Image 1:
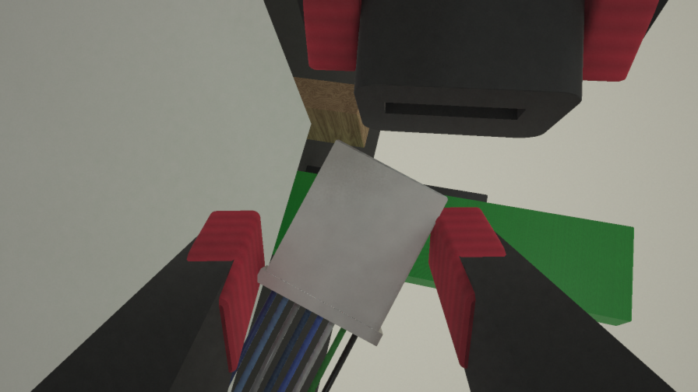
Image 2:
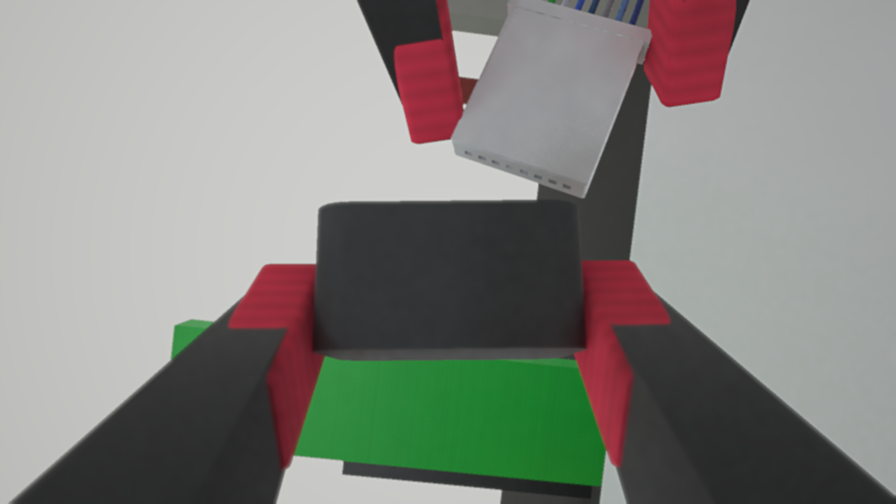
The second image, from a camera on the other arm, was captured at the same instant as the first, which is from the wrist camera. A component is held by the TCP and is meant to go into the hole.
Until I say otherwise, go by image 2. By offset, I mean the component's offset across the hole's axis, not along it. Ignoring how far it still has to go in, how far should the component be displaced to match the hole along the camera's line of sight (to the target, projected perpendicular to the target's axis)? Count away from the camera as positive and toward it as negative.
-4 mm
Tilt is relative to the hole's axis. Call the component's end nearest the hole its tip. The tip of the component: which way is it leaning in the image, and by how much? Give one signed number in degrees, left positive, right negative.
23°
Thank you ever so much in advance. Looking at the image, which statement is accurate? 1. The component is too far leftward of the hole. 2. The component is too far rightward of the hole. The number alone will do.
2
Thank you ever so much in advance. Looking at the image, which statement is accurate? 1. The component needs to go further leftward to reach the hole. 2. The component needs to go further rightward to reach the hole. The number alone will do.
1
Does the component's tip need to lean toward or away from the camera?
It needs to lean away from the camera.
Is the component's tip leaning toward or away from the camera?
It's leaning toward the camera.
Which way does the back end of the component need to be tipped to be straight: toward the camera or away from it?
The back end needs to be tipped toward the camera.
